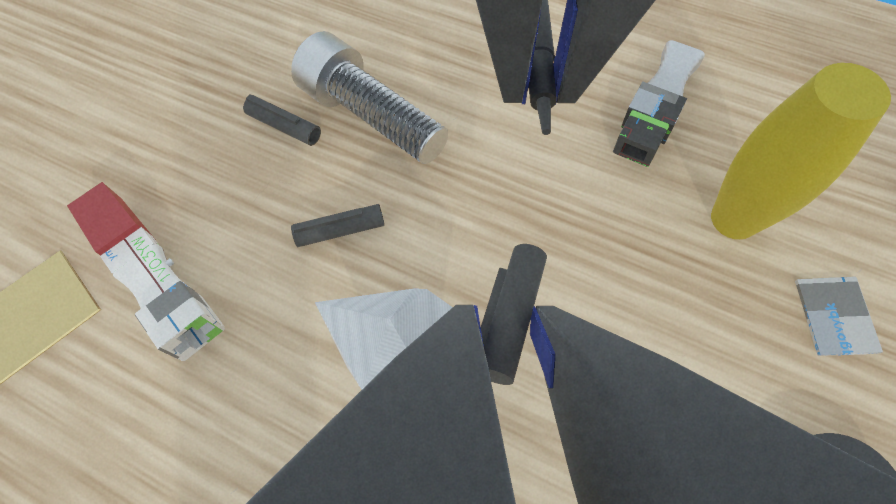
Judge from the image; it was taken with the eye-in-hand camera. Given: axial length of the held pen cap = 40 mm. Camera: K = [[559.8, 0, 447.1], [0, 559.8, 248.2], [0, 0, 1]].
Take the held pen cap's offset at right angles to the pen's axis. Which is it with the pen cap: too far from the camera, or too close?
Too far from the camera, 34.9 mm.

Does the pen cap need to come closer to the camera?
Yes.

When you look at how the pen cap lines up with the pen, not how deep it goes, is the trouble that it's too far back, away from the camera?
Yes

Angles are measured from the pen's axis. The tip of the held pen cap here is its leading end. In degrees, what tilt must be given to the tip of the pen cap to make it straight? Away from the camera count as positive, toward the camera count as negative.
-4°

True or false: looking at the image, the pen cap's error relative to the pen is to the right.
False

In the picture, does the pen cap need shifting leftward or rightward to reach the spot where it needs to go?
It needs shifting rightward.

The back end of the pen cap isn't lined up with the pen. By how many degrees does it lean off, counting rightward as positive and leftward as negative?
-17°

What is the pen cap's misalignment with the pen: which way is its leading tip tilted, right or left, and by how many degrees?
Right, 17 degrees
